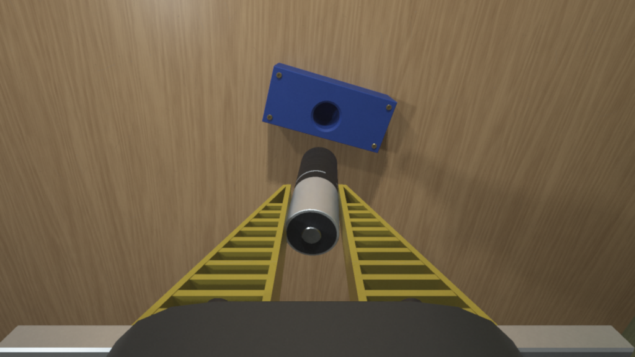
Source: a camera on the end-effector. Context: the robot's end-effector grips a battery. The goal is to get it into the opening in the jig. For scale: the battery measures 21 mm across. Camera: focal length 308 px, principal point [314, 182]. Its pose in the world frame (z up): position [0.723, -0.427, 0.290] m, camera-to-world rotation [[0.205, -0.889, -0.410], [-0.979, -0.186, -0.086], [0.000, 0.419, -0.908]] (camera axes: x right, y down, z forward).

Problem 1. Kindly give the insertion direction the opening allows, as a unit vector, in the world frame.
[0.00, 0.00, -1.00]
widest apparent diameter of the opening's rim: 27 px
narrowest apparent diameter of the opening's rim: 26 px
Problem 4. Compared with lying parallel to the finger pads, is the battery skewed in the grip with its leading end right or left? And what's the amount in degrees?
3 degrees right
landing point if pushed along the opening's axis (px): [317, 126]
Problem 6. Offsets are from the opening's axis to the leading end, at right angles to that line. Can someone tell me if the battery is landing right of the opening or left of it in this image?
It's landing left of it.
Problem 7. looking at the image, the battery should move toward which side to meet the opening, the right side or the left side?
the right side
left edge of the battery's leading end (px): [301, 163]
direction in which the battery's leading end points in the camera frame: [0.05, -0.43, 0.90]
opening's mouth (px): [326, 116]
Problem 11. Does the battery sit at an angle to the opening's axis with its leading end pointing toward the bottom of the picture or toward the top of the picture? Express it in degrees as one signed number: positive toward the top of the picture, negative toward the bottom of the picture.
1
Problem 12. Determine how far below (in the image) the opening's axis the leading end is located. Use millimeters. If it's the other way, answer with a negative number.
8
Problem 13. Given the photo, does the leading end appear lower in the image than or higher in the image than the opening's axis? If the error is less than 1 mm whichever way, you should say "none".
lower
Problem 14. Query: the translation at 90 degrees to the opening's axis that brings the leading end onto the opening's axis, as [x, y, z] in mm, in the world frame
[9.6, -5.1, 0.0]
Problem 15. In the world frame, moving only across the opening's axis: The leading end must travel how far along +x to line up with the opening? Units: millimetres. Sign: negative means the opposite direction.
10
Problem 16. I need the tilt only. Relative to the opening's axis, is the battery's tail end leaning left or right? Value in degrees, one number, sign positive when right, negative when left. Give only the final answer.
-3
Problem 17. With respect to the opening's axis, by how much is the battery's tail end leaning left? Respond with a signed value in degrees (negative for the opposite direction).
3
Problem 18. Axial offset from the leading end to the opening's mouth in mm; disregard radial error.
Unclear from nearly end-on: probably 79 to 106 mm. A look from the side would help.
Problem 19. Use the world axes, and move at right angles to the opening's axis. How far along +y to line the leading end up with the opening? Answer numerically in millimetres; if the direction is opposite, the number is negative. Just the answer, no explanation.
-5
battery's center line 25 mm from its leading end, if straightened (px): [319, 182]
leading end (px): [319, 163]
